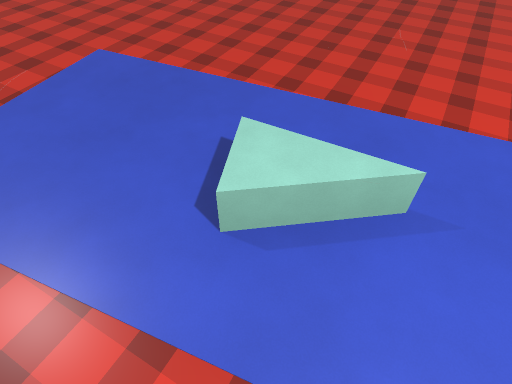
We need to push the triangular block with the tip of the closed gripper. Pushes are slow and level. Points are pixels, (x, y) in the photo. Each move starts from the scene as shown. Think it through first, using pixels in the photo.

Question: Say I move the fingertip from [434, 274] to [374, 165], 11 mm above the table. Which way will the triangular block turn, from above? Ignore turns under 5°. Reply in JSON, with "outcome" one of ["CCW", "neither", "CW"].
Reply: Center of mass: [290, 178]
Looking along the push, its line passes 51 mm right of the center of mass.
Pushing on the right turns it counterclockwise.
Answer: {"outcome": "CCW"}

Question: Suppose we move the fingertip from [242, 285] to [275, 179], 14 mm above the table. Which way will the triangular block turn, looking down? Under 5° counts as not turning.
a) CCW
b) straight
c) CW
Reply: Center of mass: [290, 178]
Looking along the push, its line passes 8 mm left of the center of mass.
Pushing on the left turns it clockwise.
Answer: c
